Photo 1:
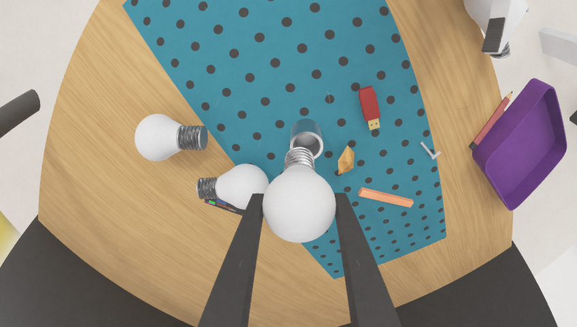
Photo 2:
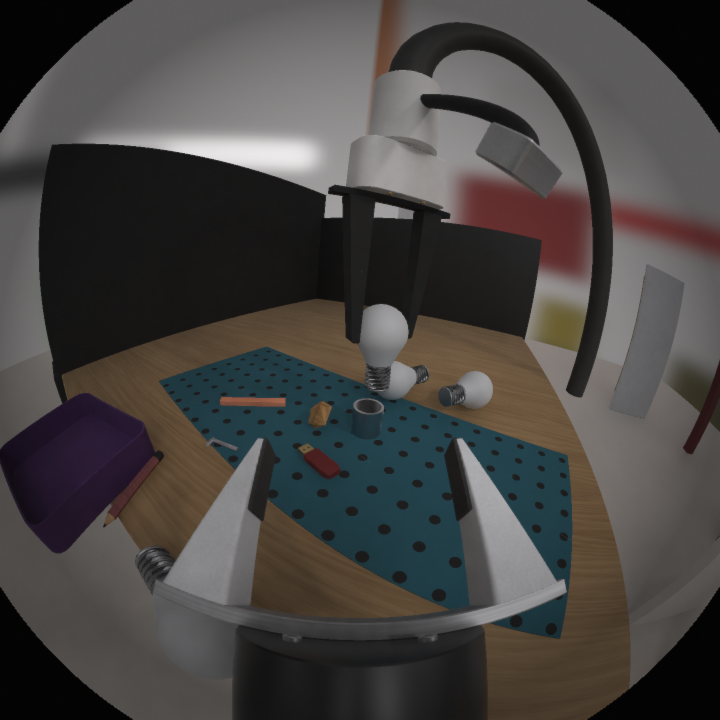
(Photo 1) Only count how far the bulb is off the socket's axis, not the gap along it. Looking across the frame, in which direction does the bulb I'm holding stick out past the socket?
To the left.
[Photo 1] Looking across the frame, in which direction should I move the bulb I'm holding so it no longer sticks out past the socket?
To the right.
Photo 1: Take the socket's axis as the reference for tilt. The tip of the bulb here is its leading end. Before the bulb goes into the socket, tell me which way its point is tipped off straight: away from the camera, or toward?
Toward
